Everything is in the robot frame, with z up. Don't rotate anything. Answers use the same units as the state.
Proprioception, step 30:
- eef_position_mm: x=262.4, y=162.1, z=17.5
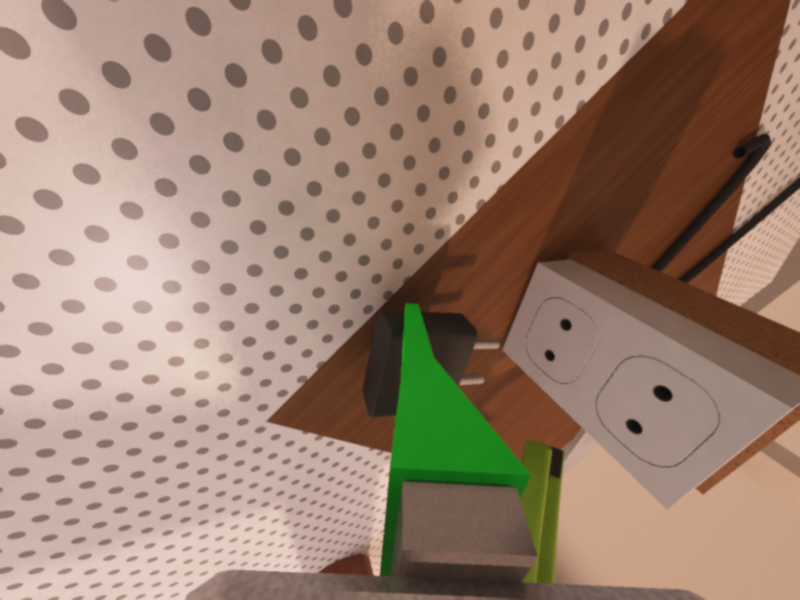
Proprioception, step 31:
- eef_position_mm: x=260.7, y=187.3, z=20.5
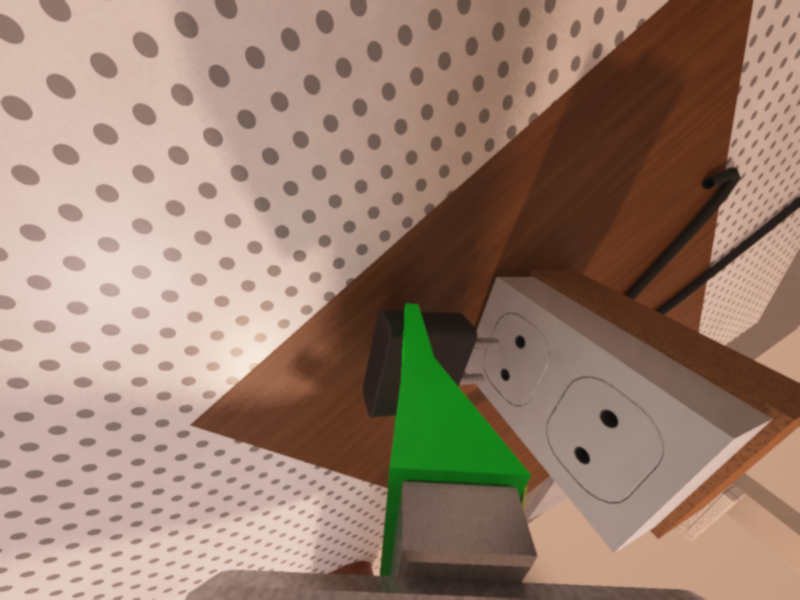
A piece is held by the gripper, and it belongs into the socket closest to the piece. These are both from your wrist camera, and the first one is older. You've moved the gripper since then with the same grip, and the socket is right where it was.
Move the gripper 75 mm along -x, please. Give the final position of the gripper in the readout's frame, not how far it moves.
x=185.7, y=187.3, z=20.5
